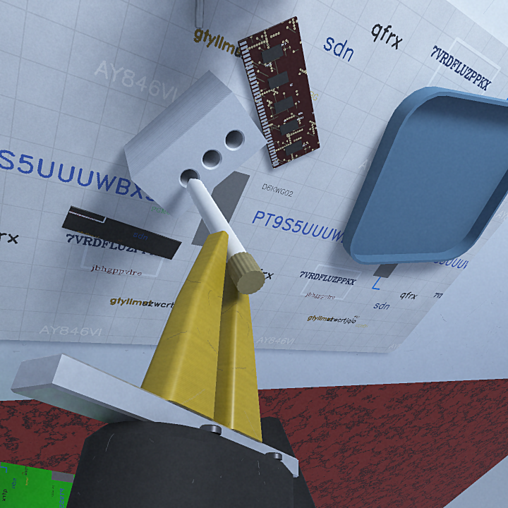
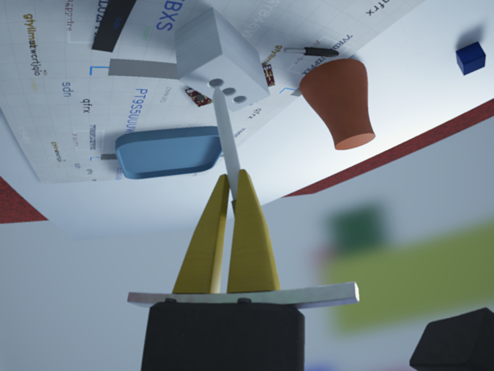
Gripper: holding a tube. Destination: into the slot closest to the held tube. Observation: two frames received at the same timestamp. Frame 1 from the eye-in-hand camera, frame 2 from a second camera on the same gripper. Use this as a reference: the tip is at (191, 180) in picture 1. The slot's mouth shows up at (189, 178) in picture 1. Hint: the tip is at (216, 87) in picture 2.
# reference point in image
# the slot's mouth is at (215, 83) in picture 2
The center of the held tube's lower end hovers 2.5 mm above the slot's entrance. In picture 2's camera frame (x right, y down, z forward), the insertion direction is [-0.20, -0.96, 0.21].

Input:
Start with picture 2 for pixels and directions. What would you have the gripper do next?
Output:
It's lined up and straight, so guide it straight in.
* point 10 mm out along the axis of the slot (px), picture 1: (194, 188)
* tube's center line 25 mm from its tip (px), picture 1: (205, 204)
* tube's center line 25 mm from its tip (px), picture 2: (224, 124)
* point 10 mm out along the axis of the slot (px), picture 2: (218, 97)
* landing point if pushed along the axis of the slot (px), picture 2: (216, 83)
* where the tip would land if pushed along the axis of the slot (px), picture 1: (189, 178)
